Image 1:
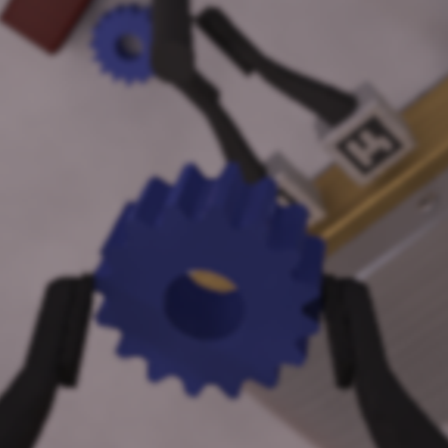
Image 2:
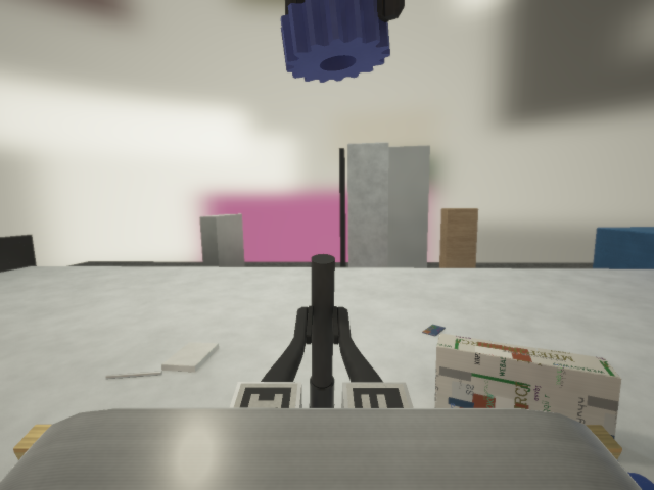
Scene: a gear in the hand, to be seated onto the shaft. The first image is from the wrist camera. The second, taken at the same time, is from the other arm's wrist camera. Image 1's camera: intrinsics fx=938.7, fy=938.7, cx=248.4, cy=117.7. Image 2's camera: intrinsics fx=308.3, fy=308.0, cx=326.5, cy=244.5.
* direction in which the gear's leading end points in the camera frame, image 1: [0.15, -0.41, 0.90]
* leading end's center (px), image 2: (337, 63)
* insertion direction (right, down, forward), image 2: [-0.01, 0.93, 0.37]

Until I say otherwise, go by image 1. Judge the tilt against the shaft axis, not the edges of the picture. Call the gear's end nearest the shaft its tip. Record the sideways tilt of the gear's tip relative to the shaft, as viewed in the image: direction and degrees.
Right, 13.2°
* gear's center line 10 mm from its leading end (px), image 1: (205, 299)

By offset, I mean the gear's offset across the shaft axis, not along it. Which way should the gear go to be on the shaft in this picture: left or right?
left

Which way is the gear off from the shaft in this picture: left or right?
right
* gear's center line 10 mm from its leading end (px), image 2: (333, 26)
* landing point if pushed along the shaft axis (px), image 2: (333, 263)
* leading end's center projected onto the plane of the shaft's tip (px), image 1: (201, 65)
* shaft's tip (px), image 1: (172, 63)

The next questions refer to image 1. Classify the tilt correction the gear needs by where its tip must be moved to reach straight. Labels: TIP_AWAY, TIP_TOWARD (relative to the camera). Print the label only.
TIP_TOWARD

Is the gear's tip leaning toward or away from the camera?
It's leaning away from the camera.
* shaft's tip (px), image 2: (323, 258)
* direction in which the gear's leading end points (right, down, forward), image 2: [0.12, 0.98, 0.18]
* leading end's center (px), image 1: (219, 258)
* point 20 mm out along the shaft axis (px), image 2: (323, 207)
